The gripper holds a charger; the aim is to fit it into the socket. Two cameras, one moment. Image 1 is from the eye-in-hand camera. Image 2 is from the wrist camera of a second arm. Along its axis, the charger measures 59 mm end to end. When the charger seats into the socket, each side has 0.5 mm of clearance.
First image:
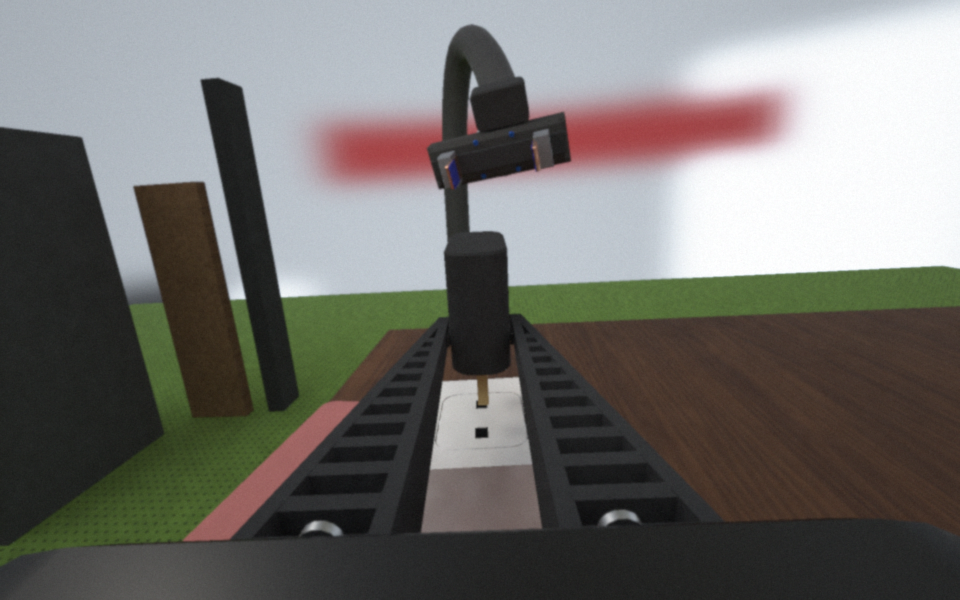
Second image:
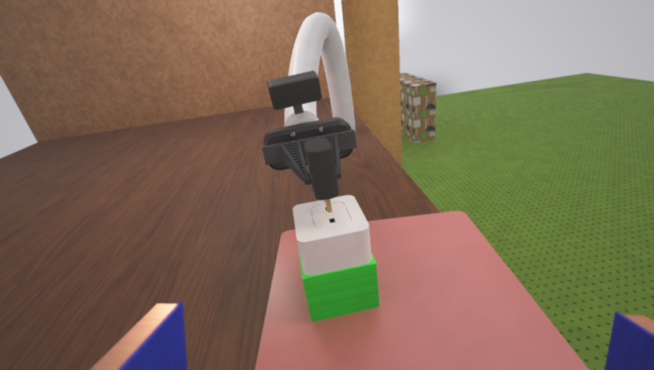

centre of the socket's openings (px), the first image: (481, 417)
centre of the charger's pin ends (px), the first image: (483, 386)
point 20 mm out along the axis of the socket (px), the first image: (478, 371)
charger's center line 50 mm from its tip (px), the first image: (477, 265)
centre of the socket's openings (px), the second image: (330, 214)
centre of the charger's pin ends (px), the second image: (327, 205)
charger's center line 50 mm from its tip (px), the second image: (319, 154)
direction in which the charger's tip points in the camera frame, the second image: [0.15, 0.91, 0.38]
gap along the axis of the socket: 11.8 mm
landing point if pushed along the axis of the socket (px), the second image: (329, 216)
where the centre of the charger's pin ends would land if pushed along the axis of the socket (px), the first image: (485, 412)
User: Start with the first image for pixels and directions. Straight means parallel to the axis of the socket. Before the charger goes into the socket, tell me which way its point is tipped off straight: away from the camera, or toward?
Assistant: Away
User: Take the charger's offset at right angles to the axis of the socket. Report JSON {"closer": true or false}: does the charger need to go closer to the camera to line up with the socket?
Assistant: {"closer": true}
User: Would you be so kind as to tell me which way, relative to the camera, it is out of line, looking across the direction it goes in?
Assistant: Away from the camera
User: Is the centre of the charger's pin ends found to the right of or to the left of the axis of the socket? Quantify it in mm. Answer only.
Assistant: right, 1.6 mm
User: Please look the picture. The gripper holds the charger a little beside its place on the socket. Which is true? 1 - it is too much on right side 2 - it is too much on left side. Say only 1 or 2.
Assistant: 1
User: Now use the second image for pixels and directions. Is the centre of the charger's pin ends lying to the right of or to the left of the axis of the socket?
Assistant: left
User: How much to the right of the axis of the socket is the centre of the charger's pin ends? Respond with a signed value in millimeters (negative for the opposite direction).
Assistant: -1.1
